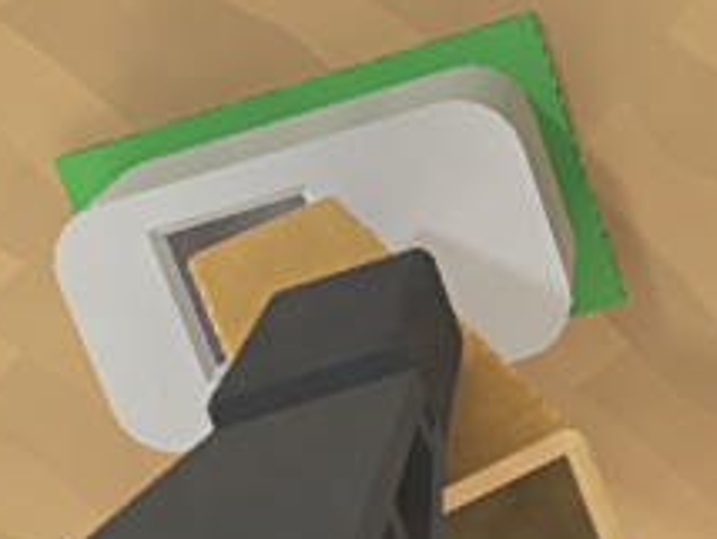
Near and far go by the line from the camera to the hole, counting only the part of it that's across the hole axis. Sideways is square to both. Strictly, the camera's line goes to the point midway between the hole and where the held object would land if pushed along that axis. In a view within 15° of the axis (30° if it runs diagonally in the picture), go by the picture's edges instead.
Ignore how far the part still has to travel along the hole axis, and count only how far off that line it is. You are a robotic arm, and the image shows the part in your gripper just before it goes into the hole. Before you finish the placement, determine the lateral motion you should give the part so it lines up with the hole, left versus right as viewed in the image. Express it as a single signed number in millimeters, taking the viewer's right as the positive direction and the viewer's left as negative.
-4.7 mm
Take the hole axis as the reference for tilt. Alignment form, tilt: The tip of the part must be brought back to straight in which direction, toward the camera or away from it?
The tip must be brought back 17° toward the camera.
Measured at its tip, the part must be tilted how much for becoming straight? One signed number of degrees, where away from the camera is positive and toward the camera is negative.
-17°
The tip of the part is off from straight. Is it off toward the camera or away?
away
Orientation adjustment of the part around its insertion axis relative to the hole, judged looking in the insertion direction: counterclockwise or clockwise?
clockwise
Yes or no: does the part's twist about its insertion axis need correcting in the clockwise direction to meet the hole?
Yes
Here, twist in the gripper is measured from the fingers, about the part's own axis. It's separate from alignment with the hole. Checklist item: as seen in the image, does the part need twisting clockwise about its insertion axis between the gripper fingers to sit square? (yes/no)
Yes
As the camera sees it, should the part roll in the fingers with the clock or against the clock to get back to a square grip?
with the clock
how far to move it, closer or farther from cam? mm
farther, 10.6 mm
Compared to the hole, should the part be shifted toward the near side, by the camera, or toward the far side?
Toward the far side, 10.6 mm.
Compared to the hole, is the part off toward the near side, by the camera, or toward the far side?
Toward the near side, 10.6 mm.
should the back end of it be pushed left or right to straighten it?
left
